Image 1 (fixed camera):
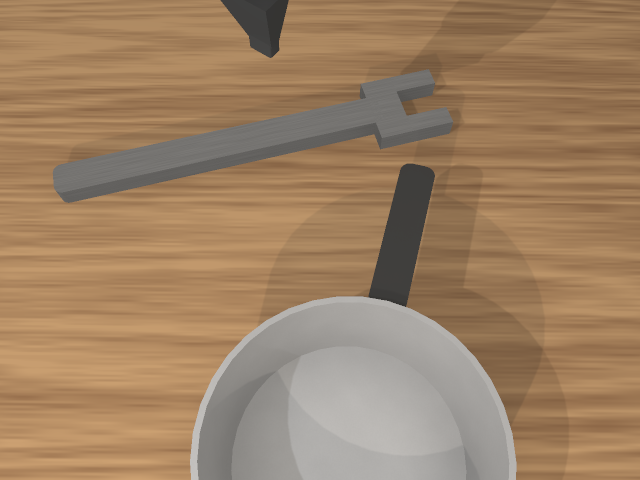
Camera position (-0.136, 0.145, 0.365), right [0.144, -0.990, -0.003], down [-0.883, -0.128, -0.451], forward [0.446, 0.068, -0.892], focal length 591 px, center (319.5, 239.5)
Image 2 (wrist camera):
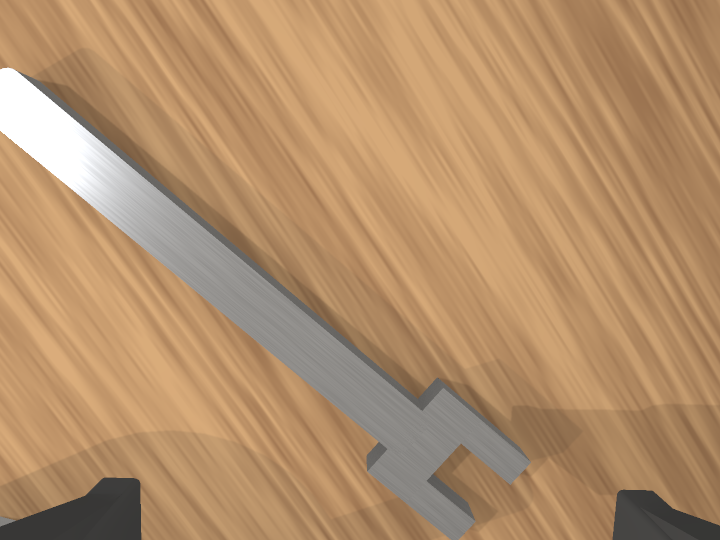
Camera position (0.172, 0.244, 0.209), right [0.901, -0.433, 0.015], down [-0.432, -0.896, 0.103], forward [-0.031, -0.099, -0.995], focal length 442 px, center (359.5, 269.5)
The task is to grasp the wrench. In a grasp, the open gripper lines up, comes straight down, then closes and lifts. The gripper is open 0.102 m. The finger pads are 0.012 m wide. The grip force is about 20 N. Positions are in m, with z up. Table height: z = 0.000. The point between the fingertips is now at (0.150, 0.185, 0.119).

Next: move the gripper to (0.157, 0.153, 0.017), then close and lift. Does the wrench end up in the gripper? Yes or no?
No

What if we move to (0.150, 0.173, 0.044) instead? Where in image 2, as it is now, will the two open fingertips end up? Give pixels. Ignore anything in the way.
(250, 411) and (512, 418)

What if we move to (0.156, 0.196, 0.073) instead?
(211, 379) and (533, 388)

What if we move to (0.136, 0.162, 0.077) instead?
(200, 506) and (521, 513)

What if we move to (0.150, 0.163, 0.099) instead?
(218, 531) and (599, 539)

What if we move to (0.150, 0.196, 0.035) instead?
(229, 352) and (481, 360)

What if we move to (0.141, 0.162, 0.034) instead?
(248, 433) and (494, 439)
